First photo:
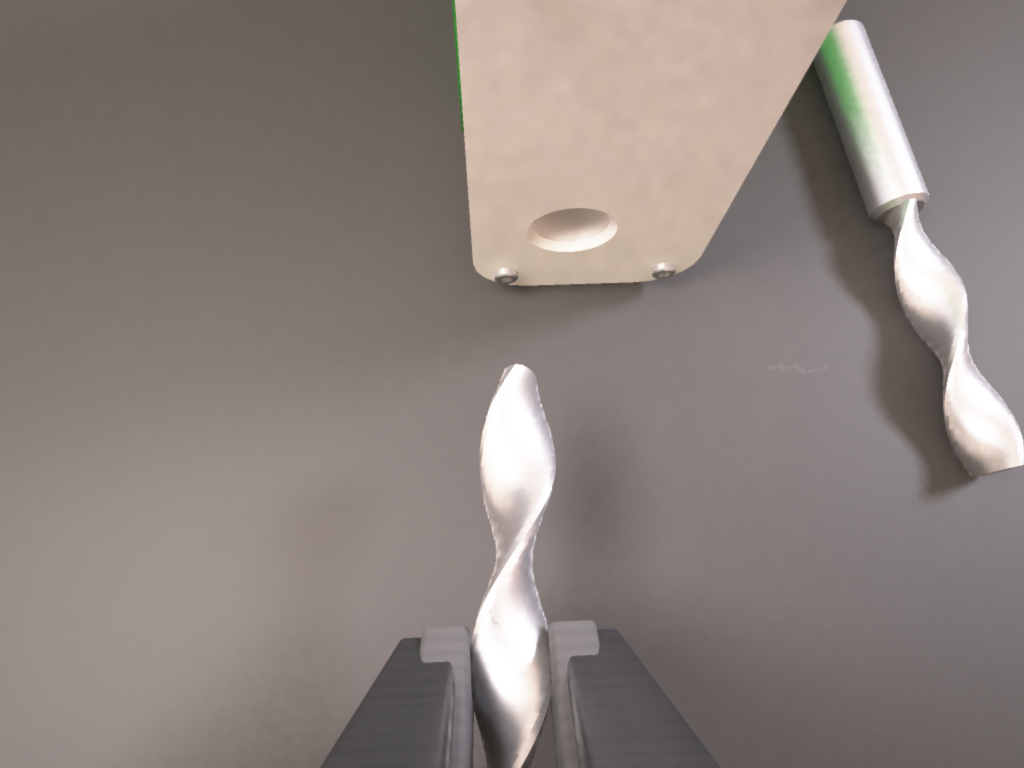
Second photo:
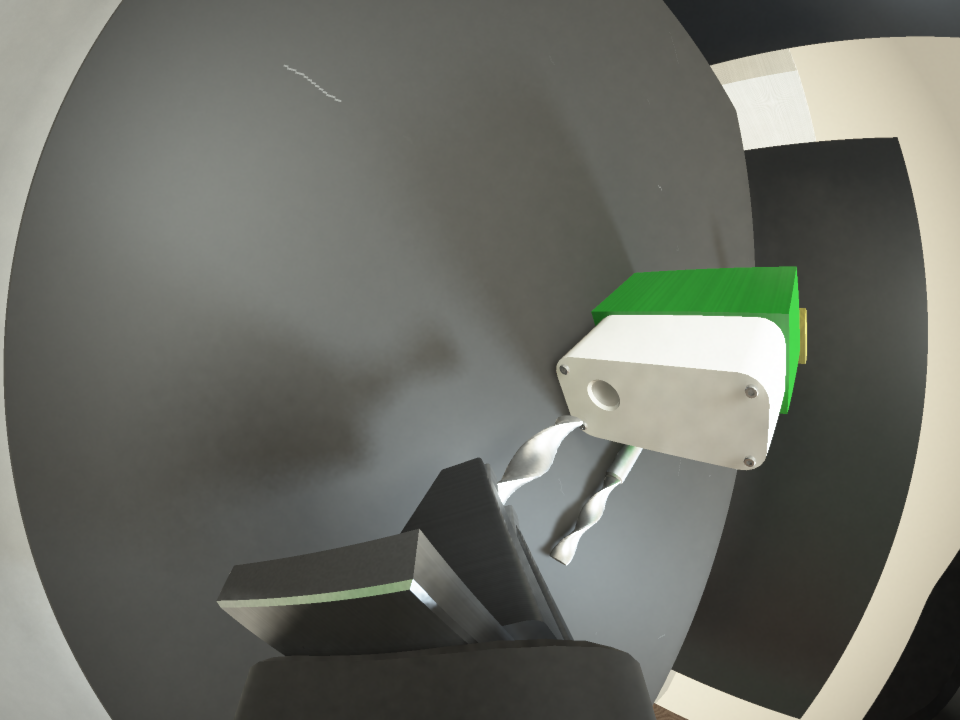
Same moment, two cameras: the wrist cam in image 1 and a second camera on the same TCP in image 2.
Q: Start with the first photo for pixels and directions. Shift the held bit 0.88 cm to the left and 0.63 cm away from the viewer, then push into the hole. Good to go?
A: Not yet. That move goes the wrong way. Tilt the held bit's tail end 4° to the right and 5° away from the viewer, pivoting on its leading end. Shift the held bit 0.88 cm to the right and 0.63 cm away from the viewer. Then push it straight in.
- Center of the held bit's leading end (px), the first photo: (520, 378)
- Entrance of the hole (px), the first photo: (572, 231)
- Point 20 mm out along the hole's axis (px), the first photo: (581, 353)
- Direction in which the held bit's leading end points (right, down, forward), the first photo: [0.03, -0.93, 0.37]
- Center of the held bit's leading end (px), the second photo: (569, 421)
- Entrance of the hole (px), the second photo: (603, 395)
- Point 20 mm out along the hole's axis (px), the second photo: (572, 430)
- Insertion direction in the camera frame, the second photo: [0.69, -0.53, 0.49]
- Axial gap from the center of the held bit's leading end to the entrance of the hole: 2.52 cm
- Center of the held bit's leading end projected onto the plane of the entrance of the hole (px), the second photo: (610, 375)
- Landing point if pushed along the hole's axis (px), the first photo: (512, 215)
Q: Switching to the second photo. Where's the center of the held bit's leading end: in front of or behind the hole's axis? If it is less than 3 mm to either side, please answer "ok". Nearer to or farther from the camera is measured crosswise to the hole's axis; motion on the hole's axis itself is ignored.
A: In front
